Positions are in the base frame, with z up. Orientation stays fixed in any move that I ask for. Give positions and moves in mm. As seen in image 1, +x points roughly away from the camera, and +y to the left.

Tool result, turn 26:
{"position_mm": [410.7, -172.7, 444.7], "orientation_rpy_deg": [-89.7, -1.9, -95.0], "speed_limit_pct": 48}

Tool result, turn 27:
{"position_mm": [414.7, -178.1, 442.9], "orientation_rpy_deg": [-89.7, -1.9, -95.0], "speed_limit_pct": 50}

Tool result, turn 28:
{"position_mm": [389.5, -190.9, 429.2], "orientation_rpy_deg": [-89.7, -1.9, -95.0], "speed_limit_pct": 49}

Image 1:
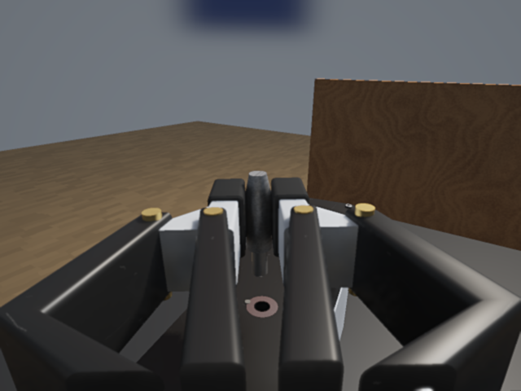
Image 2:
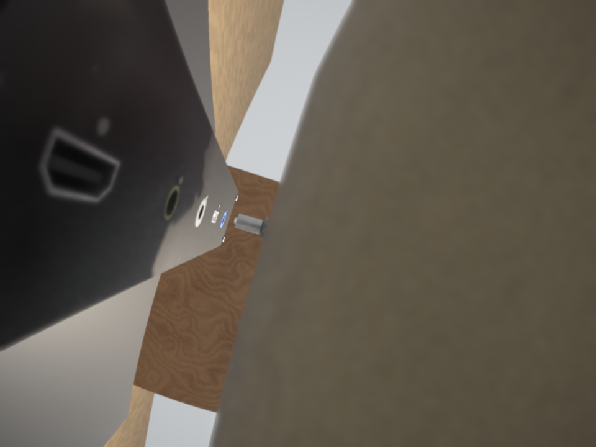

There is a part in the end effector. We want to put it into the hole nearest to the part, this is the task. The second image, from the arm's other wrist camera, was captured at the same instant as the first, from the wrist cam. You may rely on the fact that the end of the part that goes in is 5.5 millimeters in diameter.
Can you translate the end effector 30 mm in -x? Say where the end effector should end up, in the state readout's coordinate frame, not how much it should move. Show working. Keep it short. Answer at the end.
Now at [389.5, -190.9, 429.2]
Move by [-30.0, 0.0, 0.0]
x: 389.5 - 30.0 = 359.5
y: -190.9 + 0.0 = -190.9
z: 429.2 + 0.0 = 429.2
Answer: [359.5, -190.9, 429.2]
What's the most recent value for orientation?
[-89.7, -1.9, -95.0]
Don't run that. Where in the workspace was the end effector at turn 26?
[410.7, -172.7, 444.7]
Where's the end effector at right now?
[389.5, -190.9, 429.2]
